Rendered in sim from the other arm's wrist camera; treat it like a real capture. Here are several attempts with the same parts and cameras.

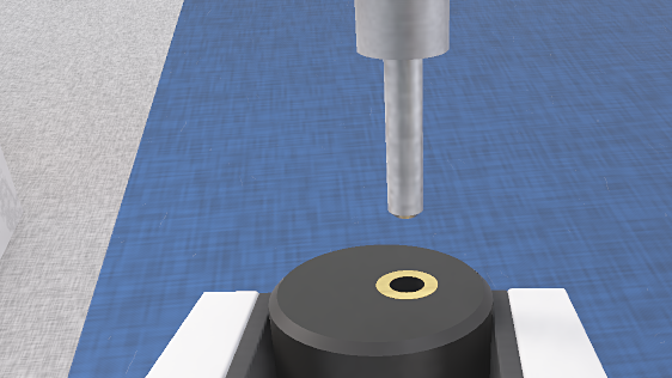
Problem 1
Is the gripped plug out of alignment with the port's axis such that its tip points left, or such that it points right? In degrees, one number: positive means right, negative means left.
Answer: 0
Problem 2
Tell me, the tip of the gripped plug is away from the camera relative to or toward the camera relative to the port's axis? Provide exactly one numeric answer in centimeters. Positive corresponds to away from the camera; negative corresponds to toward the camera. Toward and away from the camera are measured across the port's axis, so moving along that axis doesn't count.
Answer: 0.00
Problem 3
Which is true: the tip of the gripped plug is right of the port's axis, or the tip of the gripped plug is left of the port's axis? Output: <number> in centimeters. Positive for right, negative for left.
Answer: 0.00
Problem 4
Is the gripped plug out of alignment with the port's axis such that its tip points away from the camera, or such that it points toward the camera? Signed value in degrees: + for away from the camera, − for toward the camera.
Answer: 0
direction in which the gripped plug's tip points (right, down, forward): [0.02, 0.85, 0.52]
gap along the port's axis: 0.90 cm

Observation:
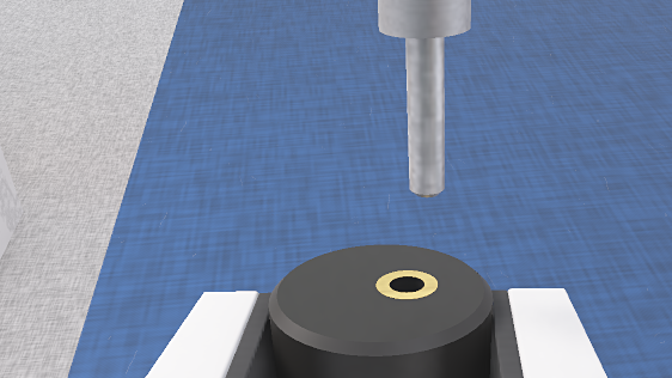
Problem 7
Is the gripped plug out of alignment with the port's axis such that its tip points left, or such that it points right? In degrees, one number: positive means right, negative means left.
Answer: 1
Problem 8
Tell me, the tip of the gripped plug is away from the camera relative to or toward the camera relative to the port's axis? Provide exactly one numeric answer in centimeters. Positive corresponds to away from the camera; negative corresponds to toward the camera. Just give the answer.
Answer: 0.19
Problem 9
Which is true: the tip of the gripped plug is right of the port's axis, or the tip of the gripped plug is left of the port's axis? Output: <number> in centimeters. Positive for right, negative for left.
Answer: 0.25
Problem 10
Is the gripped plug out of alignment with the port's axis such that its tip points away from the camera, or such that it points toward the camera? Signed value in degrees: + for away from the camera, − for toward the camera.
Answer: 1
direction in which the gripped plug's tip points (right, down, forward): [0.03, 0.84, 0.54]
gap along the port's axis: 1.07 cm

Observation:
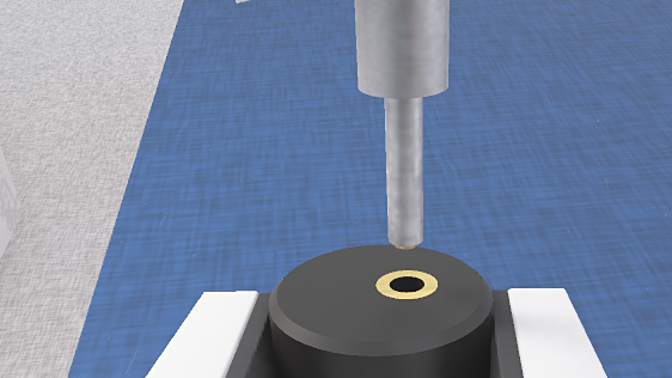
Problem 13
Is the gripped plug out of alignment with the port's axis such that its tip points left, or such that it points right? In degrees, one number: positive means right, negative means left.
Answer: 0
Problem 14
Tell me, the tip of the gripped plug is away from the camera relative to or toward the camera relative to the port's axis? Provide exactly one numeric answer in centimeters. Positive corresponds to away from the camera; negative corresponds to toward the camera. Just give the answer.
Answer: 0.00
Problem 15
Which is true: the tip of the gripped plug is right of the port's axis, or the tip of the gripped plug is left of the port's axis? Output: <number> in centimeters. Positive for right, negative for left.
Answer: 0.00
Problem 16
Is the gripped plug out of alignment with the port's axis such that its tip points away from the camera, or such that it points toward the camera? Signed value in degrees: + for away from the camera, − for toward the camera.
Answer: 0
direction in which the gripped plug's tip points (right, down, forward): [0.02, 0.85, 0.52]
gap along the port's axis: 0.52 cm

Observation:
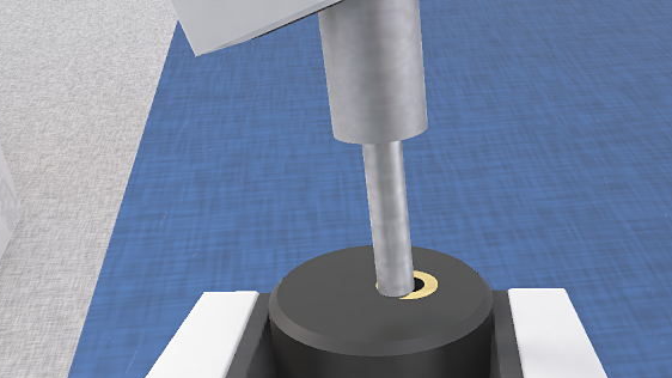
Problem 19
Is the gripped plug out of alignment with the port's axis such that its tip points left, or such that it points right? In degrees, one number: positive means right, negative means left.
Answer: 4
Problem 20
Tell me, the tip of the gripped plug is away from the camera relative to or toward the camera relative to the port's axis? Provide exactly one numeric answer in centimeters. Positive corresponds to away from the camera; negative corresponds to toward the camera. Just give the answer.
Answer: -0.73
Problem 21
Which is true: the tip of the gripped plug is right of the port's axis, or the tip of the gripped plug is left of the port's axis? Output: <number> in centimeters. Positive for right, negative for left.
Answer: -0.12
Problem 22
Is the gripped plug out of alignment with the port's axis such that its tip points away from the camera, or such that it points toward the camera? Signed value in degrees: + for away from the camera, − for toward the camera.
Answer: -2
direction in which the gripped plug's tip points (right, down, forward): [0.09, 0.87, 0.49]
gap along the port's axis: 0.28 cm

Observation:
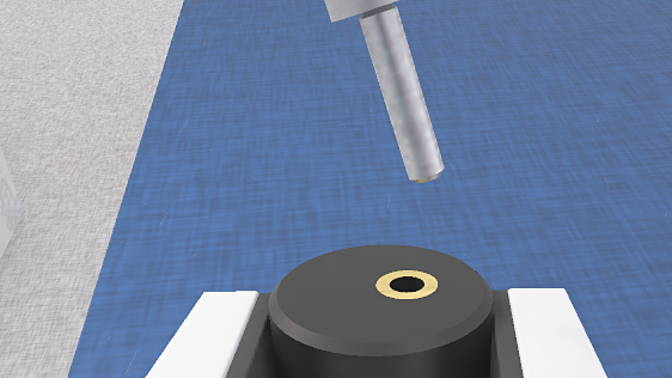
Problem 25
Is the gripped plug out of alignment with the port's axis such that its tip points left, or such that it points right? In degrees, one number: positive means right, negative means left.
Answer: 17
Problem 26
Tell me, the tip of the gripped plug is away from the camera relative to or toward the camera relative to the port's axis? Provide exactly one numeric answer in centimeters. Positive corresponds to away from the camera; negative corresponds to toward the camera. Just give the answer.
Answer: -0.19
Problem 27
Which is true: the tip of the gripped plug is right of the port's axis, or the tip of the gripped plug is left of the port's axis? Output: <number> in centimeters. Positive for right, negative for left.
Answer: 0.25
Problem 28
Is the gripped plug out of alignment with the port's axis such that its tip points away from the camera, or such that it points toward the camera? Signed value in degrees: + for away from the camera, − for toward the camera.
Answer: -8
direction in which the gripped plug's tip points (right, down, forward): [0.30, 0.88, 0.37]
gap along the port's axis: 1.39 cm

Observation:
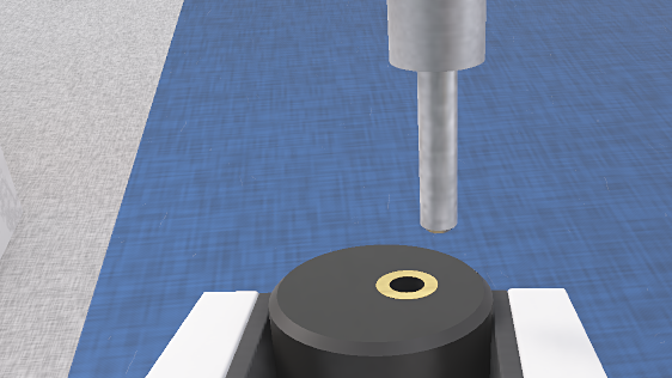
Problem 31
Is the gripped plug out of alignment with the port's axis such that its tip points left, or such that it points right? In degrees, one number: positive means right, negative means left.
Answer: 1
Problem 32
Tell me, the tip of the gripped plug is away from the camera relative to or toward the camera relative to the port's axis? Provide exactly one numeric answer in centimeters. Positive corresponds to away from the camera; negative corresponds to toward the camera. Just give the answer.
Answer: -0.35
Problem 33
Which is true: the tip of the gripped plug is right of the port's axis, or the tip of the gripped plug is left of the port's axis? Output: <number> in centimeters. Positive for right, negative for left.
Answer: 0.37
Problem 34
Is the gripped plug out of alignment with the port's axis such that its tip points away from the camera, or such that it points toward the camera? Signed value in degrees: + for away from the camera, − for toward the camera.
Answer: 1
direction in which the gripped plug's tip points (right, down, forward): [0.03, 0.85, 0.53]
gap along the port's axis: 0.88 cm

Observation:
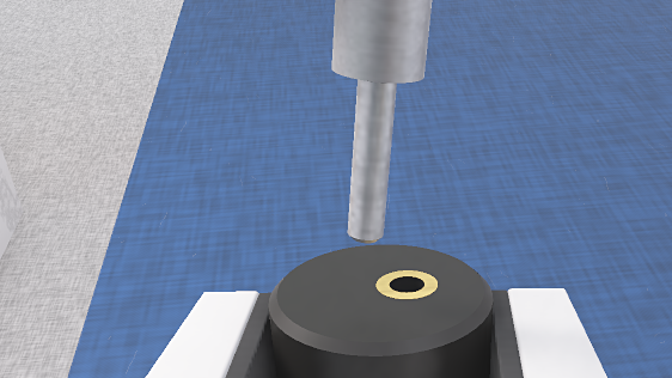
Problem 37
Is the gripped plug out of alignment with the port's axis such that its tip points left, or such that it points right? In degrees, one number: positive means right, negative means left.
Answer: -7
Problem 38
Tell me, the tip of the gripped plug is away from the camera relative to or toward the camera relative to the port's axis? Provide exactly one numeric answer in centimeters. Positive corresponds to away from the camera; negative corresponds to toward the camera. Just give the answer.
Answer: -0.26
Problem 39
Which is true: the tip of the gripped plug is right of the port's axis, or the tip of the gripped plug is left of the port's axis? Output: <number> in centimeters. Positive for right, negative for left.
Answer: -0.46
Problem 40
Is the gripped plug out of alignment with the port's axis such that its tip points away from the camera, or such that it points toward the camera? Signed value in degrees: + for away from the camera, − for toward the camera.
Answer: -3
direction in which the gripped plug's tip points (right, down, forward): [-0.09, 0.87, 0.48]
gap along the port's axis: 0.73 cm
